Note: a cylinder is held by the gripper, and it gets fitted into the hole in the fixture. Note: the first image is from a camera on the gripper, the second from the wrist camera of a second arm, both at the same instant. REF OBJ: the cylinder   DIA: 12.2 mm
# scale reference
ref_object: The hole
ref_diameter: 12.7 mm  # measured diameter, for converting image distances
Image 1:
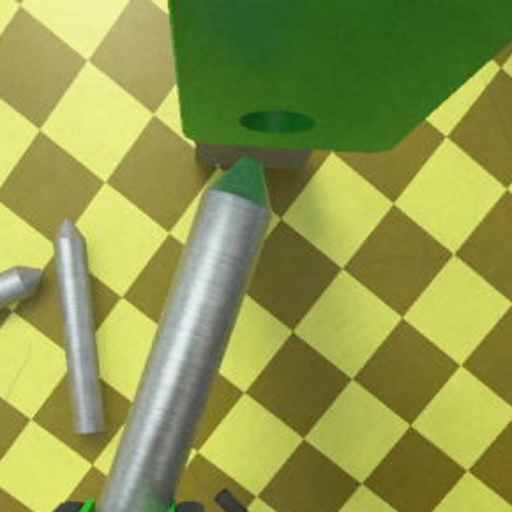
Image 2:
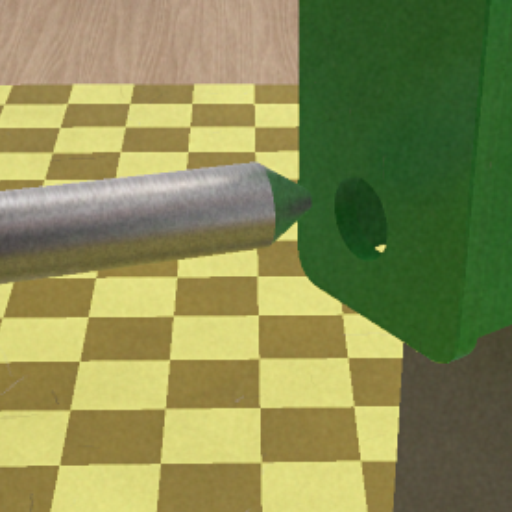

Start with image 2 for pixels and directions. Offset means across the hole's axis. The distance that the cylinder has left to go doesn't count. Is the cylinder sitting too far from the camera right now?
Yes
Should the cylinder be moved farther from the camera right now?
No
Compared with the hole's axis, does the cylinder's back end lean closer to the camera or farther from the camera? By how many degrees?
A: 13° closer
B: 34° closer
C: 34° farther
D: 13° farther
D
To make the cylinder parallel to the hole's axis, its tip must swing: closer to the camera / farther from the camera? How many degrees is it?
Farther, 13°
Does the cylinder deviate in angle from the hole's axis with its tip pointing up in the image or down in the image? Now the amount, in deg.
Down, 9°
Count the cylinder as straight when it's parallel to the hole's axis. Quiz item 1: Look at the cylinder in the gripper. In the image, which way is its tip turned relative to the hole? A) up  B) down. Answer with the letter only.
B
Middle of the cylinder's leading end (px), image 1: [252, 160]
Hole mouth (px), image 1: [276, 122]
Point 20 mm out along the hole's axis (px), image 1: [267, 247]
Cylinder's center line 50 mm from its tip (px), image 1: [154, 447]
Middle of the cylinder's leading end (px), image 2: [308, 199]
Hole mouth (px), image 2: [360, 219]
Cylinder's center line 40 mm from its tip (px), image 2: [36, 233]
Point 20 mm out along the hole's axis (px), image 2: [250, 254]
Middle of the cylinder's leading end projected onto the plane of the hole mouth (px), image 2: [345, 188]
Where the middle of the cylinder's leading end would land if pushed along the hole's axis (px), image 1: [255, 114]
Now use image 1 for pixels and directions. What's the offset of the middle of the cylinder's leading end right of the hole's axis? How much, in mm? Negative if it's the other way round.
-3.5
